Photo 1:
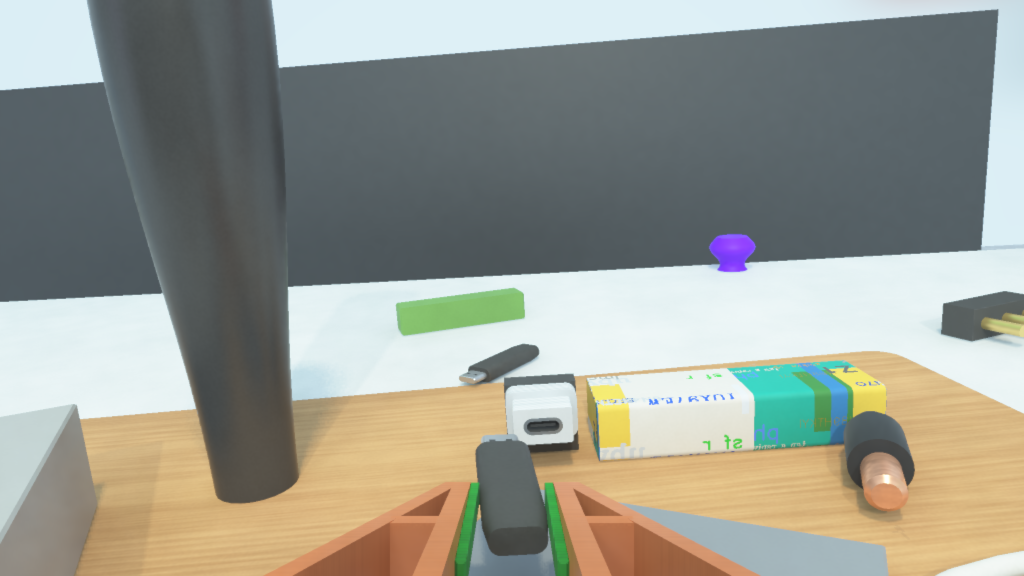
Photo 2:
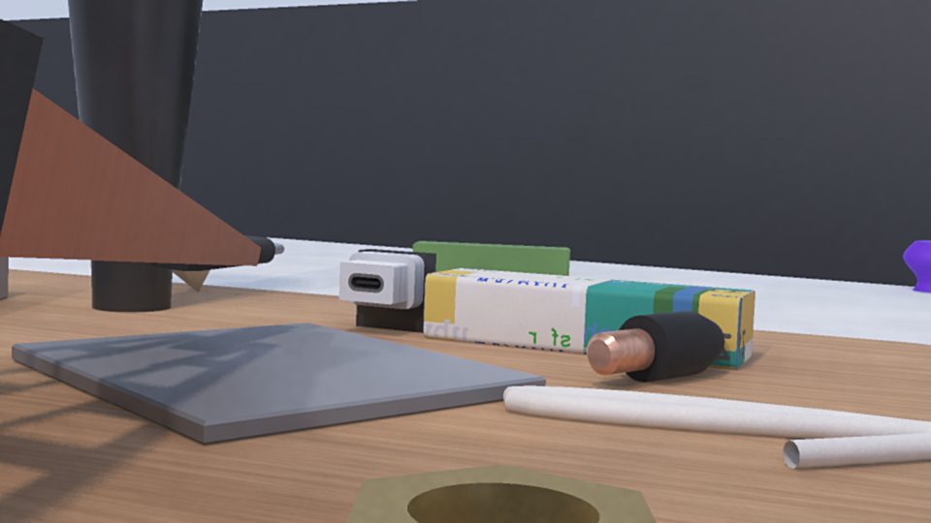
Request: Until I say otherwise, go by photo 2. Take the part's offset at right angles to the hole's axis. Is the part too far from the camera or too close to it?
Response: Too far from the camera, by 9 mm.
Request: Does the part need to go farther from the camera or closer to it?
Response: Closer to the camera, by 9 mm.
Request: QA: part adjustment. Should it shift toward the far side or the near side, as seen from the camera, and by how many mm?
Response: Near side, 9 mm
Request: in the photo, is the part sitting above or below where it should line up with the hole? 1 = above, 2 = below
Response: 1
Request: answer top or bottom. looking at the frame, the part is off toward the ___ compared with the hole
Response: top
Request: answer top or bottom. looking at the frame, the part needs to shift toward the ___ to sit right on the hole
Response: bottom
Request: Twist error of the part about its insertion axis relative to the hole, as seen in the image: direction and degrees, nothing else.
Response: clockwise 4°
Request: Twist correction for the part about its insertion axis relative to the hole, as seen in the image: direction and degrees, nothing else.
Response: counterclockwise 4°
